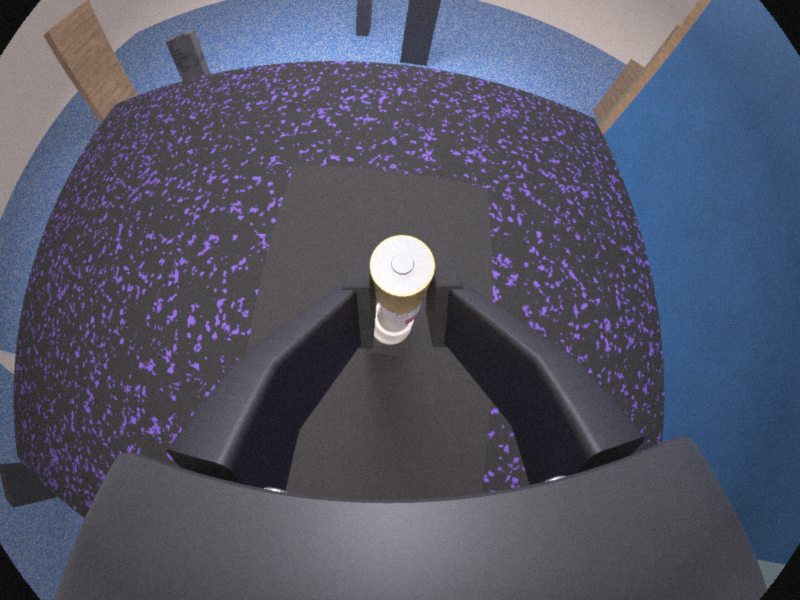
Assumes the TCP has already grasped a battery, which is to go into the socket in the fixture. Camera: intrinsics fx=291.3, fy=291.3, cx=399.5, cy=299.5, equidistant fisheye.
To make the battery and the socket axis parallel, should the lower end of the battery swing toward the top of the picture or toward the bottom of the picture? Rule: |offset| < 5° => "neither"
neither
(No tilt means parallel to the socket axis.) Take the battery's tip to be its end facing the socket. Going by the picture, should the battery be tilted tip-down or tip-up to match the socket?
tip-down
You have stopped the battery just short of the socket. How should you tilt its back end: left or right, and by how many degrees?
Right, 5.6°
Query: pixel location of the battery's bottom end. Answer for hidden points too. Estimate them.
(399, 306)
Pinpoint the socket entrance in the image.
(394, 315)
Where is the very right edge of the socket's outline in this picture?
(410, 316)
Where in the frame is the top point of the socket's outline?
(394, 299)
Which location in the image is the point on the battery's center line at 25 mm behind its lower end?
(400, 296)
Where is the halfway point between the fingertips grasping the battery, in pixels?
(401, 286)
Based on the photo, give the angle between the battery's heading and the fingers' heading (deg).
41.0
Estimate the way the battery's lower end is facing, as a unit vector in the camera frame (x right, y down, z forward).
[-0.01, 0.22, 0.98]
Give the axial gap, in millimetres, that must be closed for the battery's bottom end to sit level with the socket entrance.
Hard to tell from nearly end-on: probably 22 to 42 mm. A look from the side would help.
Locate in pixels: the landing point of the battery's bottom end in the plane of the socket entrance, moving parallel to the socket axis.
(394, 318)
